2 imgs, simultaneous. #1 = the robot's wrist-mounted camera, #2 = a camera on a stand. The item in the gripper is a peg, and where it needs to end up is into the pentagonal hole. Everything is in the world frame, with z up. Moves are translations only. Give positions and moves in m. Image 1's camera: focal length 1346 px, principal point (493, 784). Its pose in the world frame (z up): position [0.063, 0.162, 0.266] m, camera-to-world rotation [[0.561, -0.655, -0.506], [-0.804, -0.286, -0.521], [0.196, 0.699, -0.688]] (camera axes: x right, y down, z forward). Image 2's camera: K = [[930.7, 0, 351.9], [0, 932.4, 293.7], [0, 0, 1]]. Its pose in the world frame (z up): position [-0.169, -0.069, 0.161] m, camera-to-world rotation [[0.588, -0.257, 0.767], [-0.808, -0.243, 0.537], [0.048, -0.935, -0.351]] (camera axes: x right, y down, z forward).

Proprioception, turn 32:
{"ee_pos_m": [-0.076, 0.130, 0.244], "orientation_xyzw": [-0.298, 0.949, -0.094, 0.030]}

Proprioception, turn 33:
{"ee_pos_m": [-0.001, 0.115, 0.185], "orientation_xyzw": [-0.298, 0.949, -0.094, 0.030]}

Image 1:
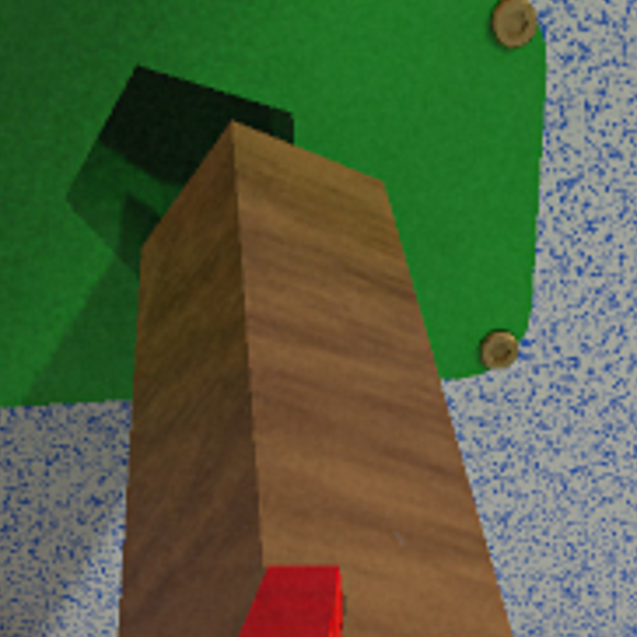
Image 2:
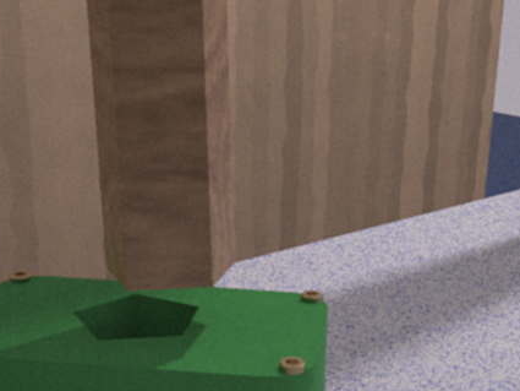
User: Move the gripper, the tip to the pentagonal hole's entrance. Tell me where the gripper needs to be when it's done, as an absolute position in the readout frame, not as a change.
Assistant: [-0.004, 0.125, 0.170]
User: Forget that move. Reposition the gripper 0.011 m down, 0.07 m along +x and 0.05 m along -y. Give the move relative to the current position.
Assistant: [0.070, -0.050, -0.011]
